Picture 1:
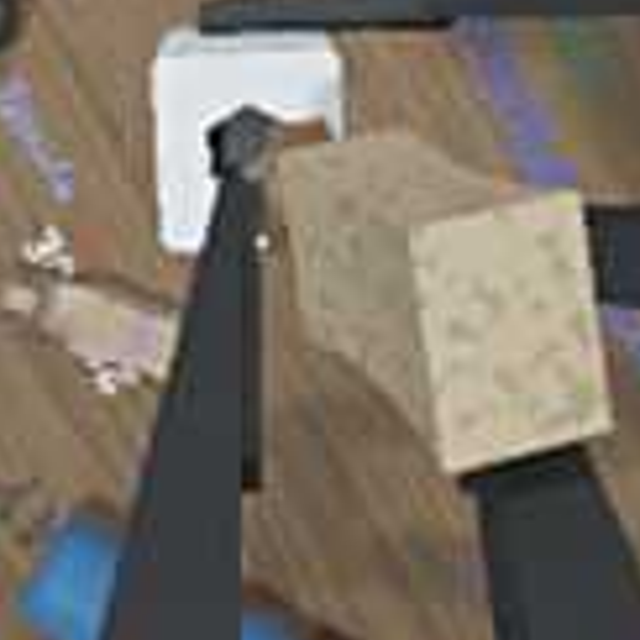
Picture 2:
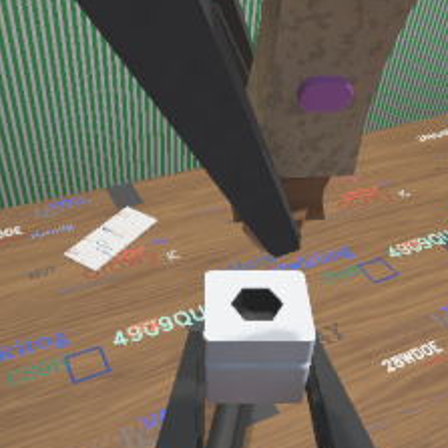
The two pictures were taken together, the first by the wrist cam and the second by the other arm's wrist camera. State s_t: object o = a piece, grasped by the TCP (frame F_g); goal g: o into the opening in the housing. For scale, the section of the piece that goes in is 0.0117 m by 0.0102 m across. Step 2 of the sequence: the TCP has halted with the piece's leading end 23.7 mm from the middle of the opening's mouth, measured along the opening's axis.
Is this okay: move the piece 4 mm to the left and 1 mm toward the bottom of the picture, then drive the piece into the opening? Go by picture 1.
Not yet. Swing the piece's tail end 13.4 degrees to the left and 4.3 degrees toward the bottom of the picture, pivoting on its tip. Roll it 6.4 degrees clockwise, as seen from its tail end. Then make that move, and push it straight in.
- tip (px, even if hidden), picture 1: (293,191)
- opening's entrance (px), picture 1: (250,150)
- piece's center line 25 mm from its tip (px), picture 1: (373,242)
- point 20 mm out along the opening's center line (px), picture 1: (252,194)
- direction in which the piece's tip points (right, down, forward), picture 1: [-0.24, -0.07, 0.97]
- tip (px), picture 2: (272,230)
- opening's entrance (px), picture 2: (257,303)
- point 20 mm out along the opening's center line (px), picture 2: (263,232)
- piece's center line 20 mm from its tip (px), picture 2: (292,149)
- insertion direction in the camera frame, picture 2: [0.00, 0.74, 0.68]
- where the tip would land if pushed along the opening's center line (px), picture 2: (263,317)
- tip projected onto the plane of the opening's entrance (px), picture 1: (284,139)
